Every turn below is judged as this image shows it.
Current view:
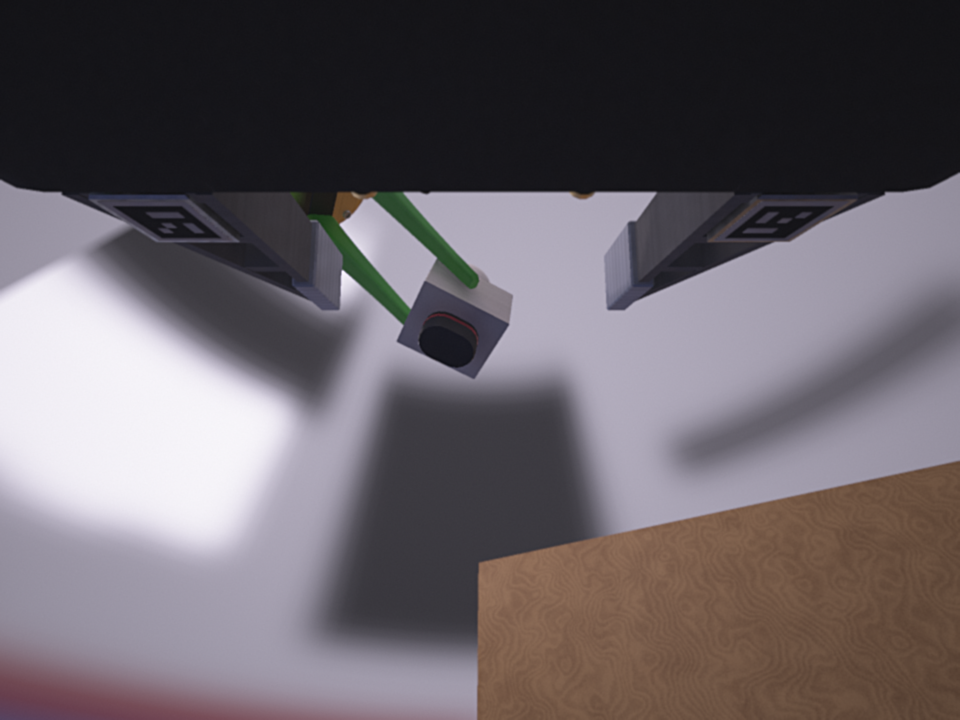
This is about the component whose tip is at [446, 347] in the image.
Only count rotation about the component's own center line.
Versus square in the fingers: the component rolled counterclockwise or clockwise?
Clockwise
